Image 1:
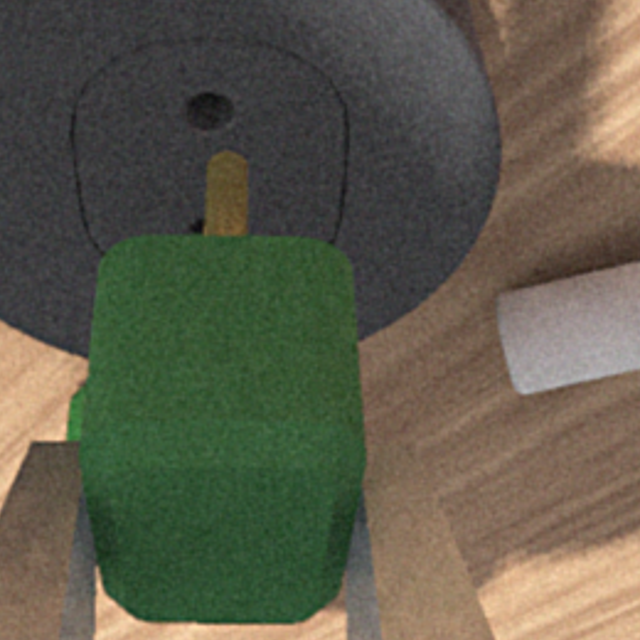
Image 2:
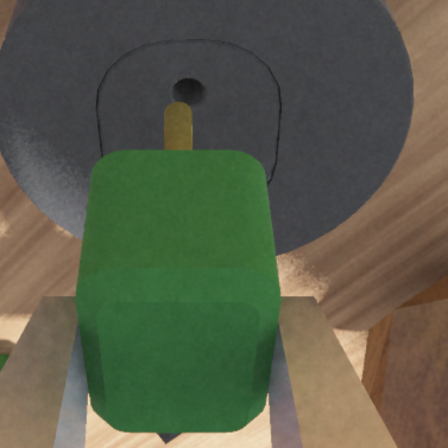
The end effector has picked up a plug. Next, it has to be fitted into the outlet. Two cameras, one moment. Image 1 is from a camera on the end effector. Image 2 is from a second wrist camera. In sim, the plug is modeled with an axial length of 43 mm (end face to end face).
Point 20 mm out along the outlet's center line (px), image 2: (190, 215)
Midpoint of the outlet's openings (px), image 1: (210, 176)
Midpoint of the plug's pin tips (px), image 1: (226, 226)
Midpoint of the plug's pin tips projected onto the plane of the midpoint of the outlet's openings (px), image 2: (178, 131)
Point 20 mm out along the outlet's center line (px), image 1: (206, 299)
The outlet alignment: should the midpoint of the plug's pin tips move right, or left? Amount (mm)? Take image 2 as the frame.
Right, 1.9 mm
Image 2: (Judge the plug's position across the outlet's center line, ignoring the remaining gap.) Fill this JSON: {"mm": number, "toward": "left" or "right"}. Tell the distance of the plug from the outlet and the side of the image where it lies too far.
{"mm": 1.9, "toward": "left"}
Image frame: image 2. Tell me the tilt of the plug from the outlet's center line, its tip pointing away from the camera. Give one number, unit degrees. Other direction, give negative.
0
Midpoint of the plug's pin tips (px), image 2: (178, 156)
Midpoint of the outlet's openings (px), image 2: (189, 137)
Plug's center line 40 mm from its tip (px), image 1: (222, 524)
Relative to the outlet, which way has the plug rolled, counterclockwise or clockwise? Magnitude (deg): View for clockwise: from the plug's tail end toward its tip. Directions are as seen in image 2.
Clockwise, 1°
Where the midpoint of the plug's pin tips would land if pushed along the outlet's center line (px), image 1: (227, 186)
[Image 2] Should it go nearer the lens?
No
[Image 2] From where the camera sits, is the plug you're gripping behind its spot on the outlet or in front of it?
In front
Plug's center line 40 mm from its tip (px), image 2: (178, 352)
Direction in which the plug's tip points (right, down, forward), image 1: [-0.01, -0.85, 0.53]
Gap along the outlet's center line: 7.1 mm
